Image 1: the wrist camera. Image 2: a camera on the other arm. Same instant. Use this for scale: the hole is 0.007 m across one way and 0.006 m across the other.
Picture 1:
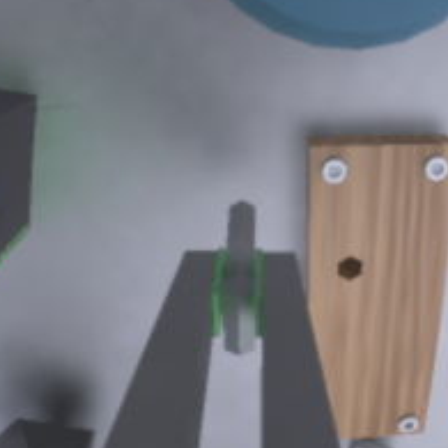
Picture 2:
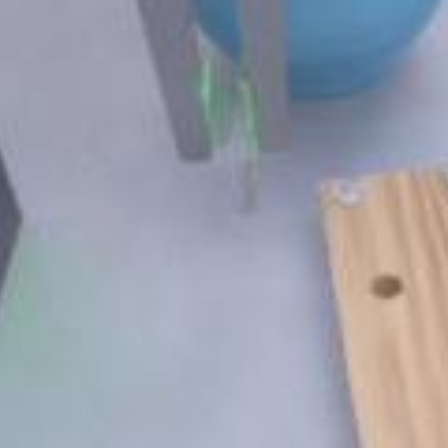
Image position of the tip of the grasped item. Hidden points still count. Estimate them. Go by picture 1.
(242, 211)

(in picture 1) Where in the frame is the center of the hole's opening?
(350, 268)

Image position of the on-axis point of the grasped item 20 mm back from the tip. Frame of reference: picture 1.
(240, 264)

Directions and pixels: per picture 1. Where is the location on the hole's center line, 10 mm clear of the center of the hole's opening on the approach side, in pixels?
(355, 288)

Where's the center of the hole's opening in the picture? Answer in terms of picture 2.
(386, 286)

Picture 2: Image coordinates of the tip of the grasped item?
(245, 205)

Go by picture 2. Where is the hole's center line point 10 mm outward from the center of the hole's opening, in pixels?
(385, 253)

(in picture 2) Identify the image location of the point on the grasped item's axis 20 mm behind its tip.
(234, 144)

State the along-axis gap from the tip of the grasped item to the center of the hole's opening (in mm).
8.6

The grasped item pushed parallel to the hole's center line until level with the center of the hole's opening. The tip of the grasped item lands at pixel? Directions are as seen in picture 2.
(250, 234)

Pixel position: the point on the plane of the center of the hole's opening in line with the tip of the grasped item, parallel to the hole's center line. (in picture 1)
(243, 198)

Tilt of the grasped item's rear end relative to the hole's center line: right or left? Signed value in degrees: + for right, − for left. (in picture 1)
-1

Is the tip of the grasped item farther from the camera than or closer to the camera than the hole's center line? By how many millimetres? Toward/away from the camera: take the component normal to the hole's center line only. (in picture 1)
22.1 mm closer

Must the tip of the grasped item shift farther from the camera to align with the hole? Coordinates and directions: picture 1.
Yes

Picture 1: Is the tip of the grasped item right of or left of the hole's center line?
Left

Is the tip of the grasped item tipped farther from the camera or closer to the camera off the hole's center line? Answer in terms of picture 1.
Closer

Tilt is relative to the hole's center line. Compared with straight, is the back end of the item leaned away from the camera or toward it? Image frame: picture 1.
Away from the camera

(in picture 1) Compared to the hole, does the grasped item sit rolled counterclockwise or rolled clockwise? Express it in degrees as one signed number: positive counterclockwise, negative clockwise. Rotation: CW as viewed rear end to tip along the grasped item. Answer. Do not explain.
-1

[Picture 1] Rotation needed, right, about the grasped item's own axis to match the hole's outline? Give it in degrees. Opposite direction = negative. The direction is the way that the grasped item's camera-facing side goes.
-1

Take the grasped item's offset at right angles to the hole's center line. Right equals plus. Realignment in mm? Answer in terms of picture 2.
26.0 mm

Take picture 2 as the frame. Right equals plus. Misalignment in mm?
-26.0 mm
